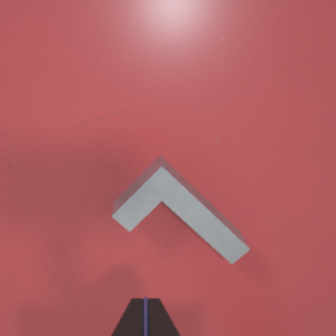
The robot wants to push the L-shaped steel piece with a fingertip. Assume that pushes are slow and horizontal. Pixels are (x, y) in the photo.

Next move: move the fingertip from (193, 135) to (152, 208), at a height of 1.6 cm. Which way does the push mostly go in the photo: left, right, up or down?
down

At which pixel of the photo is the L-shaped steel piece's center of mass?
(180, 207)

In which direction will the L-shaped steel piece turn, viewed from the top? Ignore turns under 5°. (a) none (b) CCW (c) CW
b
